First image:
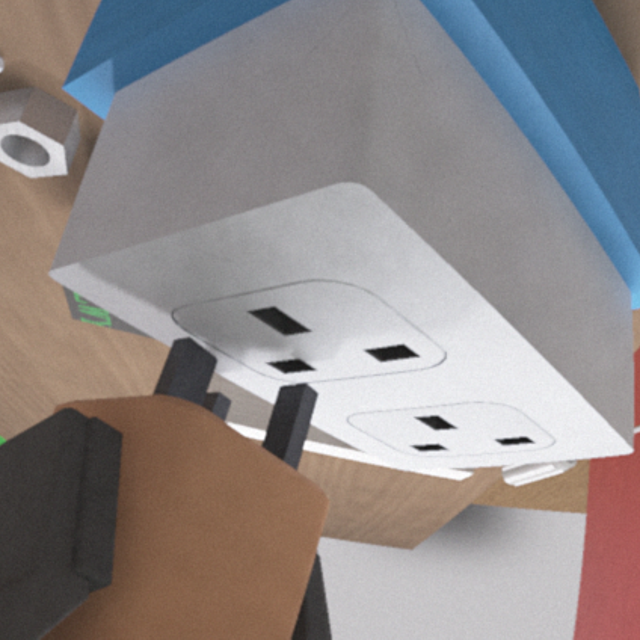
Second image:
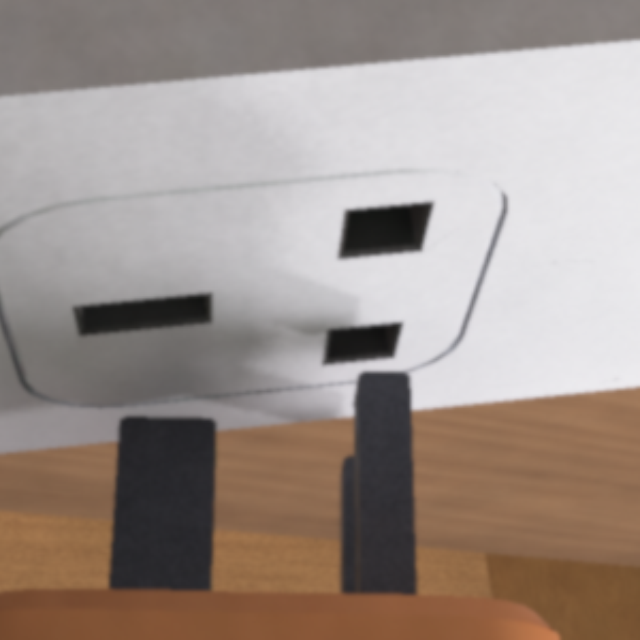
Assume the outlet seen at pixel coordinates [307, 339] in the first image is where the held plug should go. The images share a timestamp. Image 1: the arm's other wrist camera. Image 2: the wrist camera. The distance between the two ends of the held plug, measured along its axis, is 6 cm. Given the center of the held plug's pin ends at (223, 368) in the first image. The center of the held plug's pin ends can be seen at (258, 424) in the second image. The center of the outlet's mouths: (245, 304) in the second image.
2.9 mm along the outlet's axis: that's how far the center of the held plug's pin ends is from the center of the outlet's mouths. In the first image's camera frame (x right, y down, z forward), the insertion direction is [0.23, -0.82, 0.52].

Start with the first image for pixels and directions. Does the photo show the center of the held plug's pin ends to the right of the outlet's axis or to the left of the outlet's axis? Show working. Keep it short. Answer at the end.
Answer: Tip at (223, 368), outlet at (307, 339)
Gap along the axis ≈ 2.9 mm
Pushed straight in, it lands at (227, 353)
Its miss has a component of 75.7 px to the left
Scale that way ≈ 5.63 px/mm
Offset = 75.7 / 5.63 = 13.4 mm
Answer: Left

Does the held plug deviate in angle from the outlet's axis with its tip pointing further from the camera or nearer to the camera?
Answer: Further

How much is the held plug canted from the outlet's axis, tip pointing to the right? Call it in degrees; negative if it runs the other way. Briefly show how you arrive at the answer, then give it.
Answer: Tip at (223, 368)
50 mm back along its center line: (130, 625)
If it were straight, that would be at (157, 634)
The difference has a component of 26.9 px to the left
At about 6.08 px/mm, that's 26.9 / 6.08 = 4.4 mm
Its back end leans asin(4.4 / 50) = 5° that way, so its tip points to the right
Answer: 5

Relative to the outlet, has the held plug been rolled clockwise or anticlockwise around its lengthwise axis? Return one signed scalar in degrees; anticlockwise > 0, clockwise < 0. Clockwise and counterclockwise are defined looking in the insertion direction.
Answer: 1

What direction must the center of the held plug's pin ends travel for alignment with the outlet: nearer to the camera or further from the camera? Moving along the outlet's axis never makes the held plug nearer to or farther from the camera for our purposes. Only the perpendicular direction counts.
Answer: Nearer

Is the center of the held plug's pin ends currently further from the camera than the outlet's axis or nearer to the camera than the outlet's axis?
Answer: Further
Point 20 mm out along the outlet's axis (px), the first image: (285, 453)
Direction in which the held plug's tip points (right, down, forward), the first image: [0.32, -0.75, 0.58]
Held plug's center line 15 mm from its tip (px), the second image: (254, 609)
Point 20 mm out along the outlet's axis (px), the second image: (276, 580)
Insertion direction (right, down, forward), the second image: [-0.11, -0.86, 0.50]
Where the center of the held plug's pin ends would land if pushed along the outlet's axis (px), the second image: (254, 390)
